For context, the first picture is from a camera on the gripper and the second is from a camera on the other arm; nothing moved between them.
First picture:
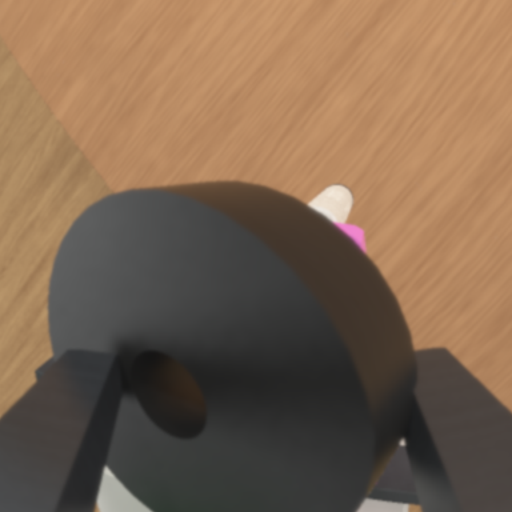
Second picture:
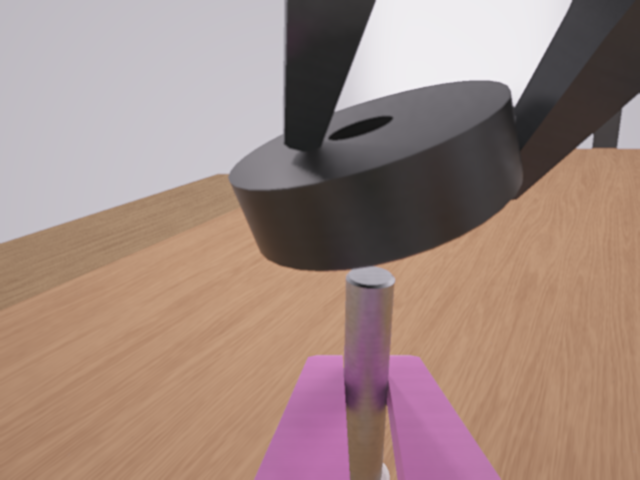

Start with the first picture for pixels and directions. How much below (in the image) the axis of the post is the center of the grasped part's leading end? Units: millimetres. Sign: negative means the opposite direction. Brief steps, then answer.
Leading end at [238, 355], post at [269, 288]
Gap along the axis ≈ 15.6 mm
Pushed straight on, it lands at [268, 313]
Its miss has a component of 25.1 px down in the image
Scale that way ≈ 6.14 px/mm
Offset = 25.1 / 6.14 = 4.1 mm
=> +4.1

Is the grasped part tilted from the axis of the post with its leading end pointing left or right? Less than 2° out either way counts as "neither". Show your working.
Leading end at [238, 355]
10 mm back along its center line: [181, 387]
If it were straight, that would be at [209, 394]
The difference has a component of 30.0 px left
At about 9.34 px/mm, that's 30.0 / 9.34 = 3.2 mm
Its tail end leans asin(3.2 / 10) = 19° that way, so its leading end points right
=> Right
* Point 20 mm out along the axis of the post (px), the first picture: [226, 339]
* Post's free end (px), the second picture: [370, 275]
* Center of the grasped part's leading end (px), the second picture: [380, 199]
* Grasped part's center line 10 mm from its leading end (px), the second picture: [364, 141]
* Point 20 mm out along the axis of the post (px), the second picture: [375, 168]
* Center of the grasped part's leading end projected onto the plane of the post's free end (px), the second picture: [376, 284]
